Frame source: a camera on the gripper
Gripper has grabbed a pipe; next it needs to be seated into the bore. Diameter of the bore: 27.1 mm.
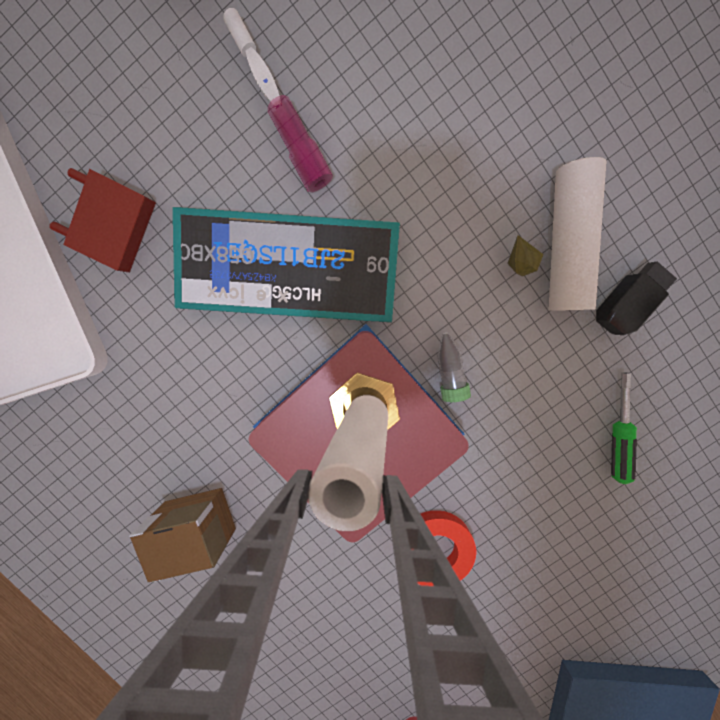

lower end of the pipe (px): (367, 415)
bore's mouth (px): (364, 408)
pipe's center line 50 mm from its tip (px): (356, 454)
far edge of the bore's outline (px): (366, 430)
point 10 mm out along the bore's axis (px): (365, 414)
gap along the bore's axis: 6.8 mm
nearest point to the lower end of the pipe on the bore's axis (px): (364, 412)
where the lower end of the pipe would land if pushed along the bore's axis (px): (367, 412)
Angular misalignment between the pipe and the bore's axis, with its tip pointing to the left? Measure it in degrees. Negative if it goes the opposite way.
-7
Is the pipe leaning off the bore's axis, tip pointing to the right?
yes
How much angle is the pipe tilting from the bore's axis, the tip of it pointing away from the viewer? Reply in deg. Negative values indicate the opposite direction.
0
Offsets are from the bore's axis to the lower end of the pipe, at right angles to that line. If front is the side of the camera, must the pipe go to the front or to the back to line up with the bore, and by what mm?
To the front, 2.1 mm.
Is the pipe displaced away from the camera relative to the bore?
Yes
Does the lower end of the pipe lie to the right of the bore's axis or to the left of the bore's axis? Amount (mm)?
right, 1.3 mm
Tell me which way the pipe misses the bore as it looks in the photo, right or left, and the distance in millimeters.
Right, 1.3 millimeters
